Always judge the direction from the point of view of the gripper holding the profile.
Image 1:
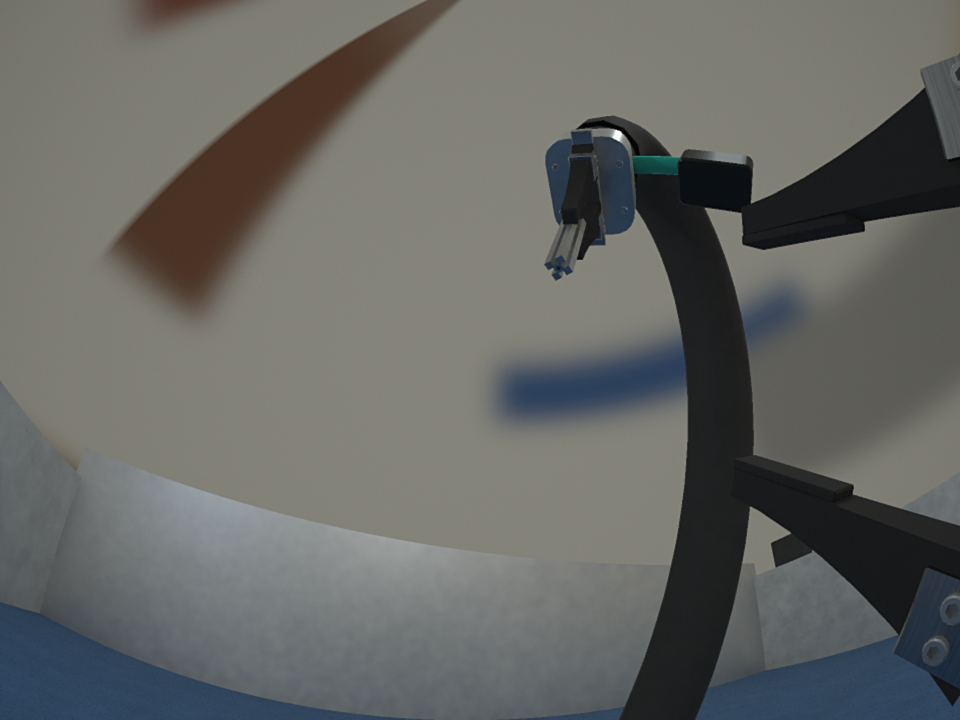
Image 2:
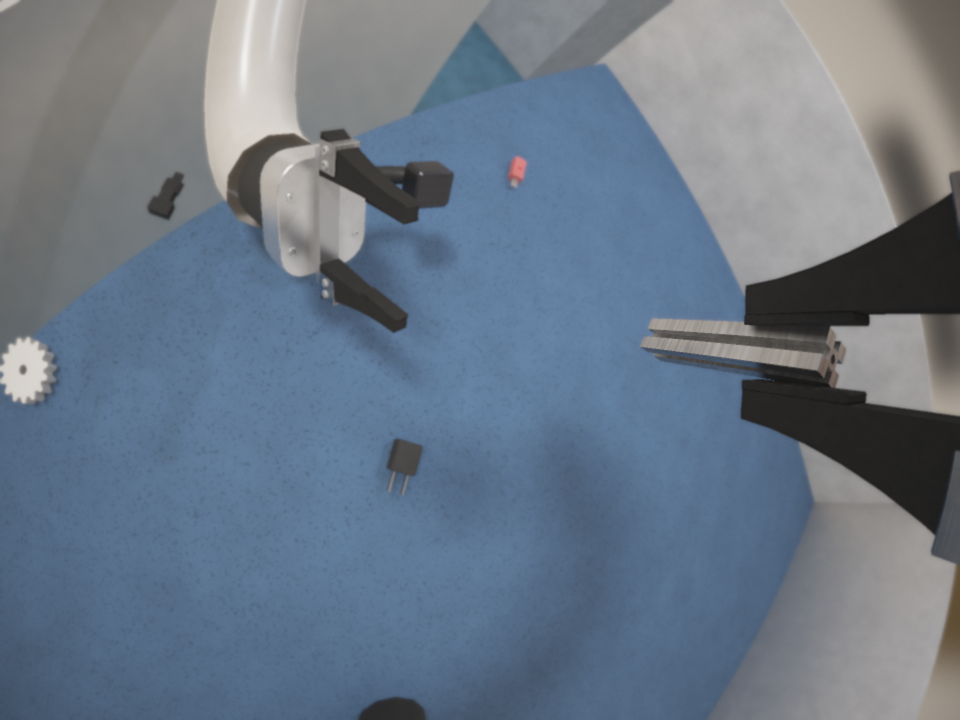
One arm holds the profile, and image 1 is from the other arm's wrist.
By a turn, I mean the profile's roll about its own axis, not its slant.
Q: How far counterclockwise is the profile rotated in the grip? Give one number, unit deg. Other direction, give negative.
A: -26
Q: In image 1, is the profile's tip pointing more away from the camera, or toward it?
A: Toward
